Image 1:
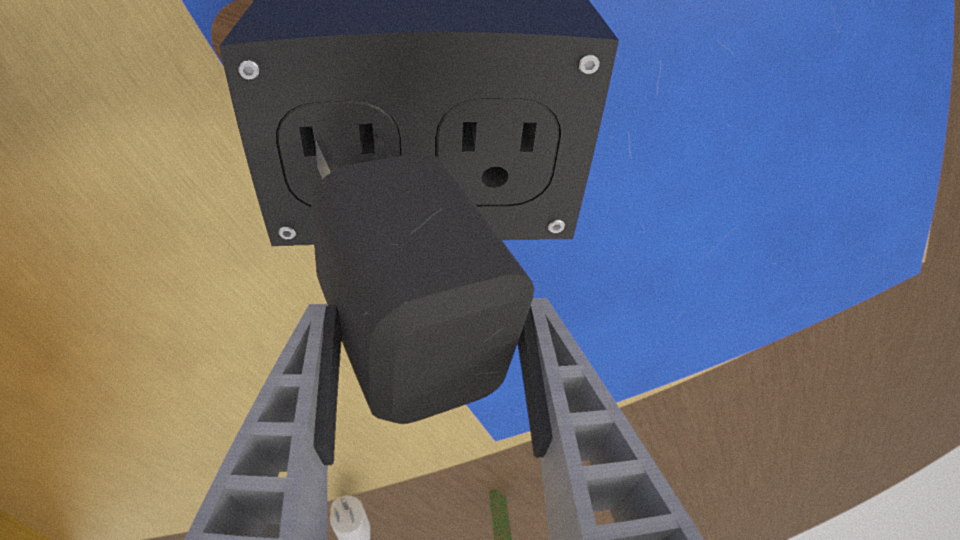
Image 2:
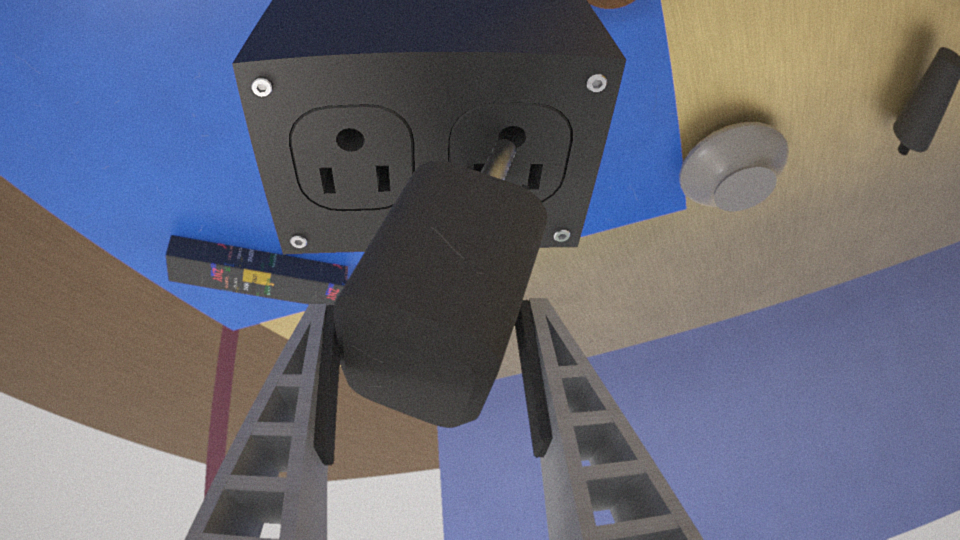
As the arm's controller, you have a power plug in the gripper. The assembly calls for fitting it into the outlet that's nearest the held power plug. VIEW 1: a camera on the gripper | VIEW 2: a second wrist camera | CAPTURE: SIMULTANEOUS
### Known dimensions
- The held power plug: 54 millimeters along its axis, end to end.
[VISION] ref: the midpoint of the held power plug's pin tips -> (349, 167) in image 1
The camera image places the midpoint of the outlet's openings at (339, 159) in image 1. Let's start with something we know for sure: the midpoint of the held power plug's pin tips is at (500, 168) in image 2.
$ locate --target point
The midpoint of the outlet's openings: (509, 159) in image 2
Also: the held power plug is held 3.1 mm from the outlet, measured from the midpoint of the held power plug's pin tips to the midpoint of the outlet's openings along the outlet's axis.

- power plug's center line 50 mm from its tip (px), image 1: (445, 348)
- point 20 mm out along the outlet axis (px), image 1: (328, 222)
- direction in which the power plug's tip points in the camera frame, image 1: [-0.45, -0.67, 0.59]
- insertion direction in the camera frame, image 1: [-0.08, -0.74, 0.66]
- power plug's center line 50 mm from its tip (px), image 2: (413, 360)
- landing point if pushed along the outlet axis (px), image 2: (498, 159)
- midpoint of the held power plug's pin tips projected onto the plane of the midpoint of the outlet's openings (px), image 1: (350, 158)
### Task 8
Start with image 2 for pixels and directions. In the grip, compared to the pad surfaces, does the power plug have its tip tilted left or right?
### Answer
right
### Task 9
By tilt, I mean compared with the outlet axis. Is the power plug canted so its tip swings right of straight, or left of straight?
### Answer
Right
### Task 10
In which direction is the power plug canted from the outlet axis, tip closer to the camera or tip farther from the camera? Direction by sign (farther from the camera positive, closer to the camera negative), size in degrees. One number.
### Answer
+5
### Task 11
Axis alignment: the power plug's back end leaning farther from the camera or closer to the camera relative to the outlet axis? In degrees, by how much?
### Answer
closer, 5°
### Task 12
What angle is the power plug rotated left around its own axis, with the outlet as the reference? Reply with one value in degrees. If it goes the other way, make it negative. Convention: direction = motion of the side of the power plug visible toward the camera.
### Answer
-7
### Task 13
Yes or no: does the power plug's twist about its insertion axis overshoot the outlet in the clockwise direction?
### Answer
Yes
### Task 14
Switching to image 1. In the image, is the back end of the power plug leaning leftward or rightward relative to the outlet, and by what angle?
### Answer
Rightward, 21°
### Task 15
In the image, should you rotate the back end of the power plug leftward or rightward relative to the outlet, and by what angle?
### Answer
Leftward, 21°
